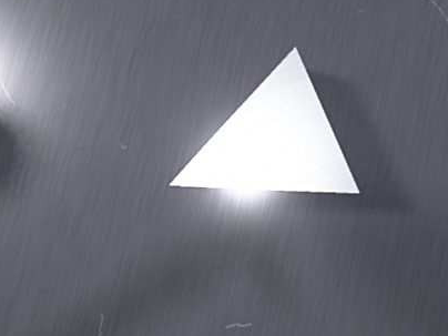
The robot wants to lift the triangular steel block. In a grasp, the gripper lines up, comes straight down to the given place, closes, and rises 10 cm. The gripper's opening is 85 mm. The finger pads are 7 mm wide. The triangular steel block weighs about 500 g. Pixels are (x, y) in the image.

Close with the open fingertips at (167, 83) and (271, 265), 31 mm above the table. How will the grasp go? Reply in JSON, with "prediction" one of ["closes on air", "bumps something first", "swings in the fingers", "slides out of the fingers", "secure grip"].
{"prediction": "closes on air"}
